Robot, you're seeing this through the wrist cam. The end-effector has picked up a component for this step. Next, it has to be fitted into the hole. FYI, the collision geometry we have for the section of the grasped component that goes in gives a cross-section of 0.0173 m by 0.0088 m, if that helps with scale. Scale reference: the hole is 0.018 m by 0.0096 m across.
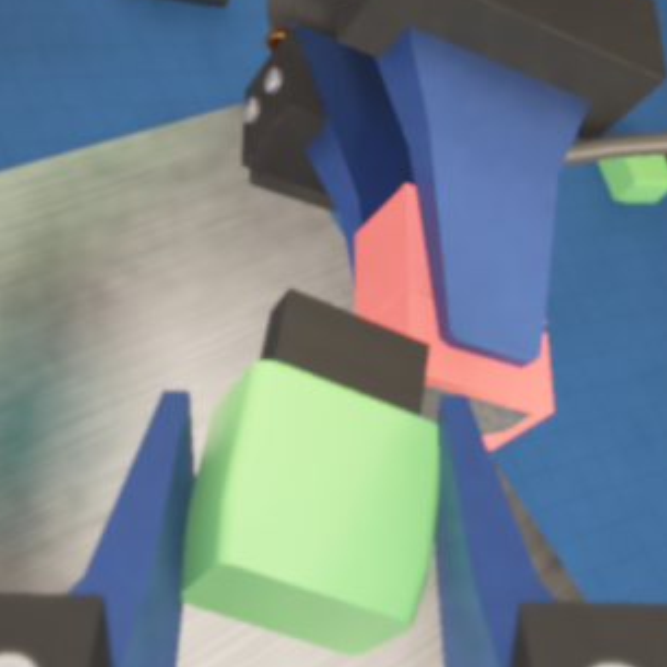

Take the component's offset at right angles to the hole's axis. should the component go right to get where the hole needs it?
yes
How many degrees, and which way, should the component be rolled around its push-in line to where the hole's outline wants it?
4° clockwise.
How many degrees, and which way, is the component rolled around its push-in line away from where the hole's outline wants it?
4° counterclockwise.
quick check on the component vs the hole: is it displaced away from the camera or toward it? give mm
toward the camera, 31.2 mm
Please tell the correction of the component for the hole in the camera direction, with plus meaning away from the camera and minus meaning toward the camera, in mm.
+31.2 mm
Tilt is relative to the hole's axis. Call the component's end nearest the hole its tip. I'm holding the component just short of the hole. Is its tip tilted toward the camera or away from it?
Away from the camera.
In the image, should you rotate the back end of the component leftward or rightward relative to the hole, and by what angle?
Rightward, 8°
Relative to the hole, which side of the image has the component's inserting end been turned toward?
Right
